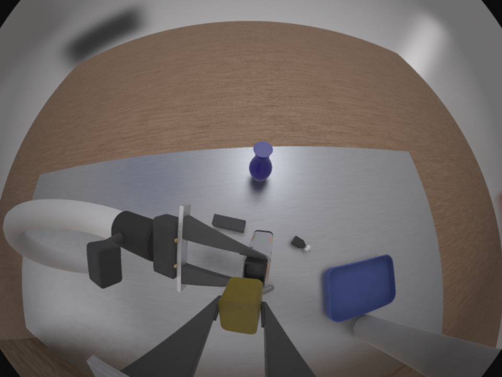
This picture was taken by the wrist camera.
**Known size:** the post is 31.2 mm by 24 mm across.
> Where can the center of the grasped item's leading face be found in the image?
[246, 294]
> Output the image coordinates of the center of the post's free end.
[254, 275]
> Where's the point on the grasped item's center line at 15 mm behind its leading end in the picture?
[242, 305]
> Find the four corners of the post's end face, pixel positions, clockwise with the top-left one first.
[243, 261], [267, 264], [264, 289], [241, 286]
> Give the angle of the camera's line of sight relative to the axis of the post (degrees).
30
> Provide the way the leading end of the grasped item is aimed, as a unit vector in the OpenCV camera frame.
[0.17, -0.13, 0.98]
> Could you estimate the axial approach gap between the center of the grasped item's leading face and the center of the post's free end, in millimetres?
41.0
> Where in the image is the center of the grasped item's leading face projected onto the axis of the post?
[248, 298]
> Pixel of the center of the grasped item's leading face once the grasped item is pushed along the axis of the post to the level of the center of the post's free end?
[252, 271]
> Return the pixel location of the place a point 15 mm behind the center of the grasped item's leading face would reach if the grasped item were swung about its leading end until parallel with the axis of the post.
[242, 304]
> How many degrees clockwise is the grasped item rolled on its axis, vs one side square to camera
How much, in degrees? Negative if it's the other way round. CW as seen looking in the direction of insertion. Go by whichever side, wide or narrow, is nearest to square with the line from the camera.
-13
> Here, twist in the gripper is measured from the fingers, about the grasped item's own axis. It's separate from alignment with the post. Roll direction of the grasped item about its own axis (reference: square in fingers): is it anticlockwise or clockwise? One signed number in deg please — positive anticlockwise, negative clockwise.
7
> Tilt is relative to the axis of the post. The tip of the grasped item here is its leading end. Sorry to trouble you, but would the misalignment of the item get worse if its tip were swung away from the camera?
No
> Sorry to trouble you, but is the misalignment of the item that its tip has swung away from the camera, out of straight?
No
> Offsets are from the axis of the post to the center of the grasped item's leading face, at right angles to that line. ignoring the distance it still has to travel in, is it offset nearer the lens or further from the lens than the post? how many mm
nearer the lens, 4.1 mm
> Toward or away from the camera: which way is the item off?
Toward the camera
